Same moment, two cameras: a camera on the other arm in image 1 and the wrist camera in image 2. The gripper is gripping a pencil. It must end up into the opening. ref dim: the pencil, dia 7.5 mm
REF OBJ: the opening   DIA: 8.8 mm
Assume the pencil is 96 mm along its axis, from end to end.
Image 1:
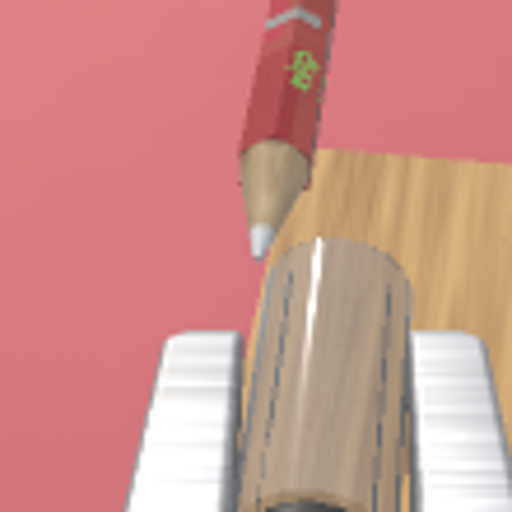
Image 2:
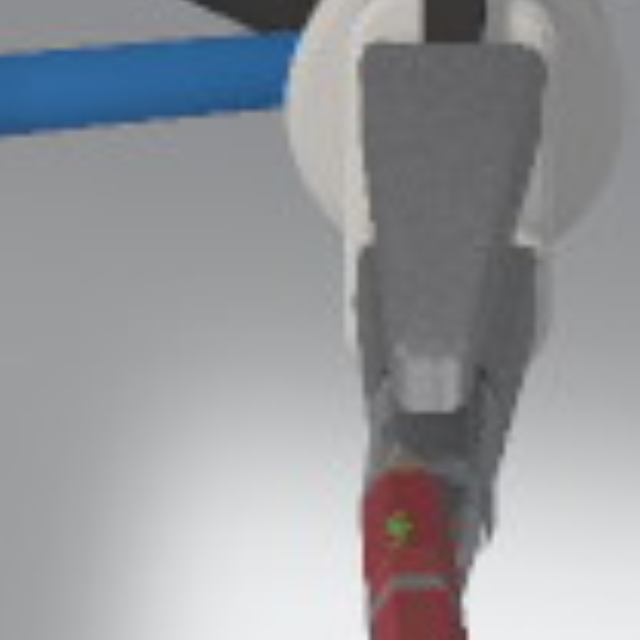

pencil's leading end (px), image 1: (257, 259)
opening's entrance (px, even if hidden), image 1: (339, 289)
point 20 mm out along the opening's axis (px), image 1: (356, 130)
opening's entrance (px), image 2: (427, 518)
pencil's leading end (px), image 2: (398, 447)
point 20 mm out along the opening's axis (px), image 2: (420, 624)
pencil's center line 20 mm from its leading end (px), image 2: (408, 548)
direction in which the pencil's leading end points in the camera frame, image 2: [-0.11, -0.23, 0.97]
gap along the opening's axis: 0.2 mm
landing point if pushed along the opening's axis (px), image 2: (398, 446)
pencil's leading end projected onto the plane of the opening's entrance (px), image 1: (257, 260)

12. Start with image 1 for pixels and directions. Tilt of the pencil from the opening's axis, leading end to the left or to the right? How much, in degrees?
1° left

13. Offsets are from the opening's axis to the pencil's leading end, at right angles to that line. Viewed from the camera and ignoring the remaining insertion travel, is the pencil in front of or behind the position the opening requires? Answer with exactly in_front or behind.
in_front

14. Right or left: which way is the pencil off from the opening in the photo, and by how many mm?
Left, 7.1 mm

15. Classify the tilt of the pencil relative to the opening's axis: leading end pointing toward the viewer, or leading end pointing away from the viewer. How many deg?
5° toward

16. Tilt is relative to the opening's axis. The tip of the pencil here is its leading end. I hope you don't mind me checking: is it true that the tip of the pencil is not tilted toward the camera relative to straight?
No

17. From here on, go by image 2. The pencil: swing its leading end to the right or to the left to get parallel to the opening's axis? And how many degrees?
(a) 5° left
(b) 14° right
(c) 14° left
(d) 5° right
d

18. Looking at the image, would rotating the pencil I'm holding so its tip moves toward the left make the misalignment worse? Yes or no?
Yes
